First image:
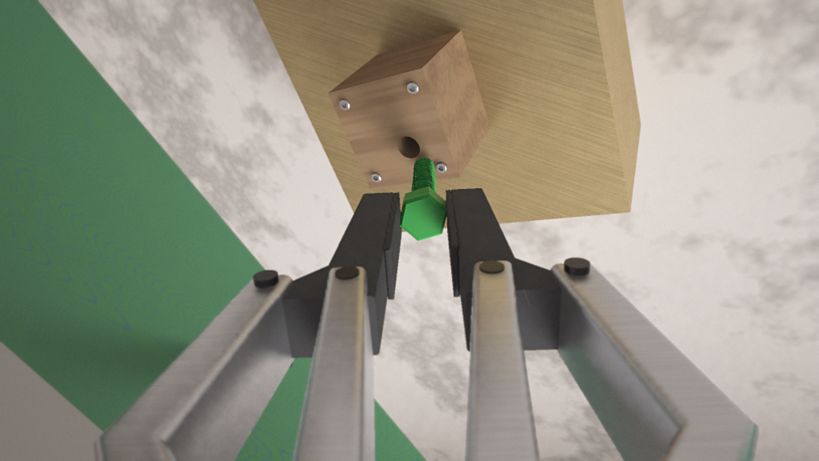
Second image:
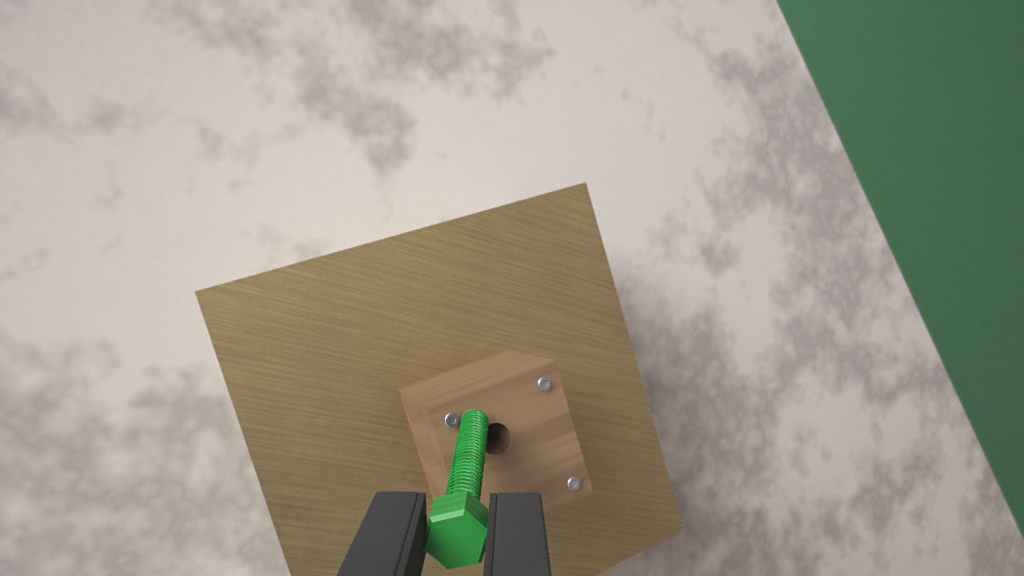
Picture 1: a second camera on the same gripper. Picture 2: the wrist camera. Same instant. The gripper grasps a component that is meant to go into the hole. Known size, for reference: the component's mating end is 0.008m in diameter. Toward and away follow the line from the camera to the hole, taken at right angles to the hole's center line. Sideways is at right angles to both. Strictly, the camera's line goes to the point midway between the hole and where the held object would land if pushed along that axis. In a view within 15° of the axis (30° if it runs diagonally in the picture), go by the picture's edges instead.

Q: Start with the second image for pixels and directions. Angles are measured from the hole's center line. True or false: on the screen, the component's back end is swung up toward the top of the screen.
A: False
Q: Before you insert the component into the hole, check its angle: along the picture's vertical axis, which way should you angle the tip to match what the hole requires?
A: Down
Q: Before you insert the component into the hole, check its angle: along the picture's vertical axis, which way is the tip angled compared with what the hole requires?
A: Up
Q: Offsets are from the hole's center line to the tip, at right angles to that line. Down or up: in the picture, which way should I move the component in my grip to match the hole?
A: down
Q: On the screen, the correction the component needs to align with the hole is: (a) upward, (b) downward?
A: (b) downward
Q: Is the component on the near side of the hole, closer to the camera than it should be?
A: Yes
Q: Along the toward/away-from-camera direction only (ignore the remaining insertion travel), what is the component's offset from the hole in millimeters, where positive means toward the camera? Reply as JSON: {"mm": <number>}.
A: {"mm": 9}
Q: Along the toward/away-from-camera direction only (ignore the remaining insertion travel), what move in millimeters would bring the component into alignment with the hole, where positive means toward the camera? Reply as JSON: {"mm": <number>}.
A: {"mm": -9}
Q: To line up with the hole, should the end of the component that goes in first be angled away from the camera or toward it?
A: toward
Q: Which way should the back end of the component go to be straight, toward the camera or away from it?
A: Away from the camera, by 10°.
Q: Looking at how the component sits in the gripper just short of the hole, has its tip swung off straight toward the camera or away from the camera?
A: Its tip has swung 10° away from the camera.
